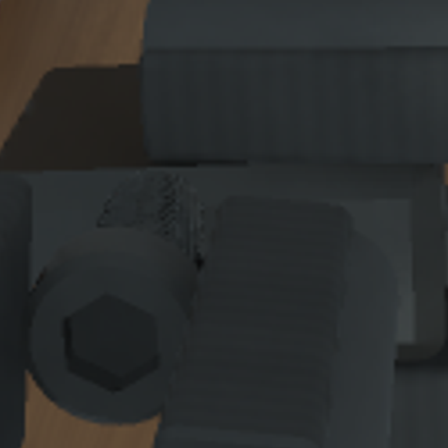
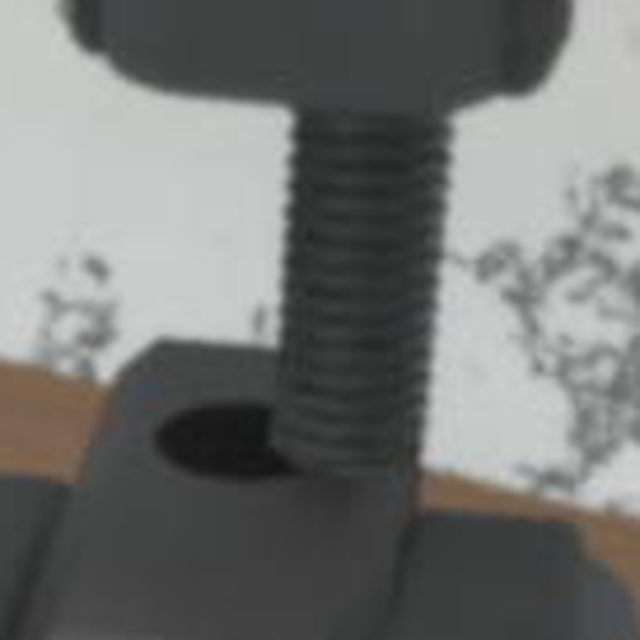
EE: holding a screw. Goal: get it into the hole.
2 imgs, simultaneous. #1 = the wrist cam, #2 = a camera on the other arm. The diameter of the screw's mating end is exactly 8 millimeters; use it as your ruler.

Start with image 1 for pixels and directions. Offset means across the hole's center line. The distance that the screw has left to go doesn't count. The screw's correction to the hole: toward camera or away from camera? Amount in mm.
Away from camera, 5 mm.
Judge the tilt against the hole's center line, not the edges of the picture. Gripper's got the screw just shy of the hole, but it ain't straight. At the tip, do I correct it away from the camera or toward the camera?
Toward
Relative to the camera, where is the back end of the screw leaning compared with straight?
Toward the camera
